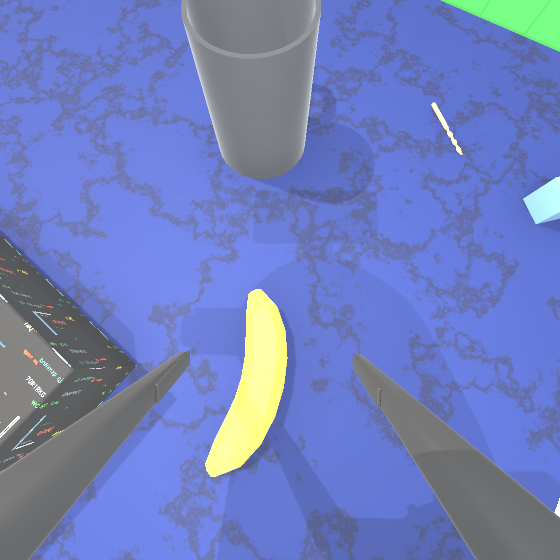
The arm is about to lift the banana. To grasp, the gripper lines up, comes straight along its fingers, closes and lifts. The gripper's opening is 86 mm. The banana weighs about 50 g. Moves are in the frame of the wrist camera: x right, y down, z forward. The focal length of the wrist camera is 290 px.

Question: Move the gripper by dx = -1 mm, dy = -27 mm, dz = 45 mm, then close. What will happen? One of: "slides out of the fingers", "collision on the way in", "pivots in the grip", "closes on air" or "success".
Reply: closes on air
